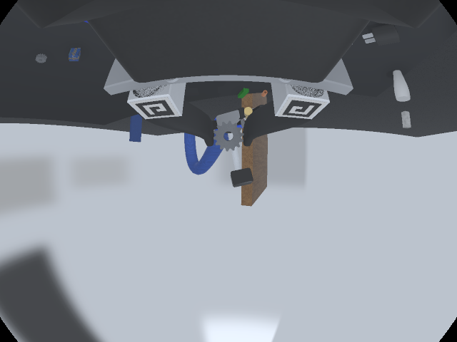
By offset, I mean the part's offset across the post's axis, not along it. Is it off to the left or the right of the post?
left

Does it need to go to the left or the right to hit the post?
right

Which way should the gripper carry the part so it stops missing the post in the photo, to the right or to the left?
It should carry it to the right.

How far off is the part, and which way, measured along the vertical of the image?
22.1 mm toward the bottom
